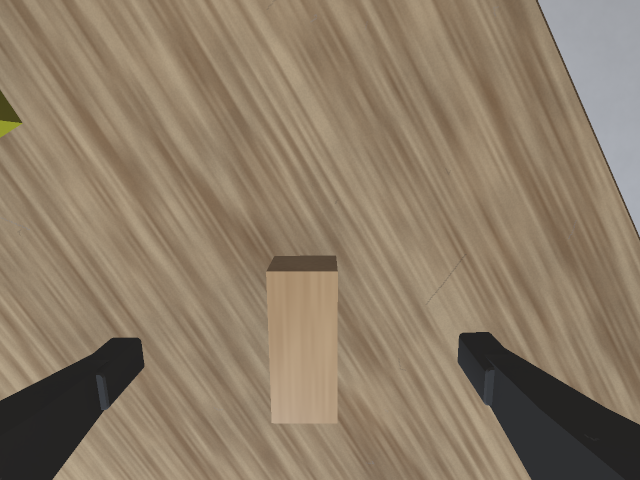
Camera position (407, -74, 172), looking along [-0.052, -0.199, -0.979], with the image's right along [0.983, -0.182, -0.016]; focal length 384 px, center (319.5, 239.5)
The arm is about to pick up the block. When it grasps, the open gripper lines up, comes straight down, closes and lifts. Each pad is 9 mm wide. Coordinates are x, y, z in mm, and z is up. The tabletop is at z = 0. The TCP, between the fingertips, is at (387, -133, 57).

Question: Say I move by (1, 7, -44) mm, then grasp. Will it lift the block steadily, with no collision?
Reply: Yes

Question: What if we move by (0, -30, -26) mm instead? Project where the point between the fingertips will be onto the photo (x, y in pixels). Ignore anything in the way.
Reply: (317, 385)
